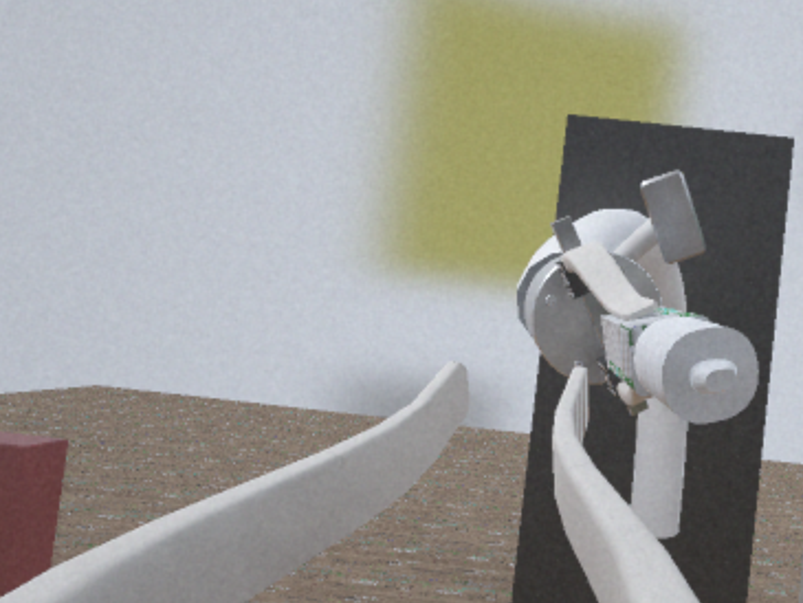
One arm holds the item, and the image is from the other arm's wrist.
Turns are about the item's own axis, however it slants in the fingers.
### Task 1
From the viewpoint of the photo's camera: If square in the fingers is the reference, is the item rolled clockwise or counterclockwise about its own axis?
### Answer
clockwise
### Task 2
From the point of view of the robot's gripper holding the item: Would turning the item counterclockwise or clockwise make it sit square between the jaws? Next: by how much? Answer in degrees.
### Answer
clockwise, 15.2°
